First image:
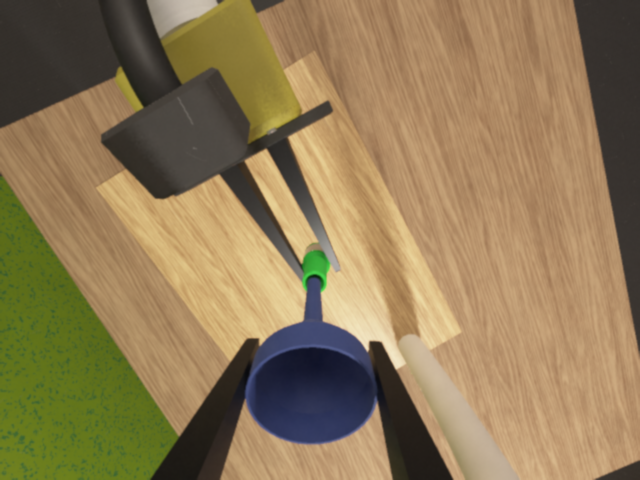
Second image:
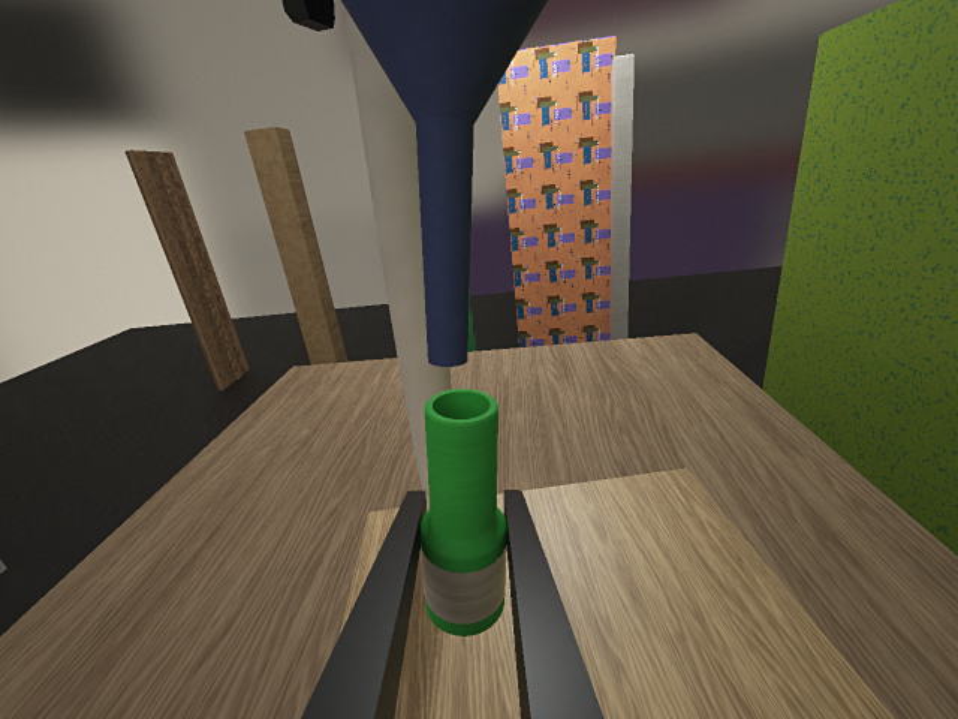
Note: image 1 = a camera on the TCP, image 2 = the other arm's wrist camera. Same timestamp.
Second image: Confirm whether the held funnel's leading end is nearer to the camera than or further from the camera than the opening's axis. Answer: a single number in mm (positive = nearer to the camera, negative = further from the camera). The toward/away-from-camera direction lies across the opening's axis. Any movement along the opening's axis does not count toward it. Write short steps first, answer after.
The second image: tip at (447, 360), opening at (461, 404)
The first image: tip at (313, 283), opening at (314, 283)
Let g be the gap along the axis, d the offset away from the second image's camera, and s the offset to the right in the second image
s ≈ -2.2 mm
In the second image it looks 7.4 mm out along the axis: 0.88 g + 0.48 d + 0.01 s = 7.4
In the first image it looks -0.4 mm across the axis (right is positive): 0.57 d - 0.82 s = -0.4
Solving: g = 10.5 mm, d = -3.9 mm
So: 3.9
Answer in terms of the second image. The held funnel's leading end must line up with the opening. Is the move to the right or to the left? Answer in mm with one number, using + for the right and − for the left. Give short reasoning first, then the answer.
Tip at (447, 360), opening at (461, 404)
Gap along the axis ≈ 10.6 mm
Pushed straight in, it lands at (449, 415)
Its miss has a component of 12.2 px to the left
Scale that way ≈ 5.51 px/mm
Offset = 12.2 / 5.51 = 2.2 mm
So: 2.2
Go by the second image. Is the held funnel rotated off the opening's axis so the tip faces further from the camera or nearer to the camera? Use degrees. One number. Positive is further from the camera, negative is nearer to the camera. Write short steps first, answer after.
If it were straight, the held funnel would be seen about 67° from end-on
It's seen about 72° from end-on
Its tail end leans 72 - 67 = 5° further from the camera, so its tip points nearer to the camera
So: -5
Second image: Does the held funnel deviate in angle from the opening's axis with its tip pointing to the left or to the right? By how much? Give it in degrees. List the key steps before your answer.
Tip at (447, 360)
30 mm back along its center line: (445, 166)
If it were straight, that would be at (441, 165)
The difference has a component of 3.5 px to the right
At about 6.95 px/mm, that's 3.5 / 6.95 = 0.5 mm
Its tail end leans asin(0.5 / 30) = 1° that way, so its tip points to the left
So: left, 1 degree
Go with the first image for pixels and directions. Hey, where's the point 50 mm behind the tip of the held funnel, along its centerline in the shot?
(312, 353)
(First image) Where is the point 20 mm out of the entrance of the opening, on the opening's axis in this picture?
(313, 300)
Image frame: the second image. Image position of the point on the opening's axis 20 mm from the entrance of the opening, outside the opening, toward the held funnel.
(459, 299)
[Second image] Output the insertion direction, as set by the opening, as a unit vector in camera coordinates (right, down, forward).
[0.00, 0.92, 0.39]
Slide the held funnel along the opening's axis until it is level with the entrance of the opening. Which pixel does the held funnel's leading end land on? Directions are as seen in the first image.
(314, 275)
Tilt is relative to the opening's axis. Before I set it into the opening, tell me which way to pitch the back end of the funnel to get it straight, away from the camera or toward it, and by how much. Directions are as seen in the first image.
Toward the camera by 5°
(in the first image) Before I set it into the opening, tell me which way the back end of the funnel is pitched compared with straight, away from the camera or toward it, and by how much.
Away from the camera by 5°
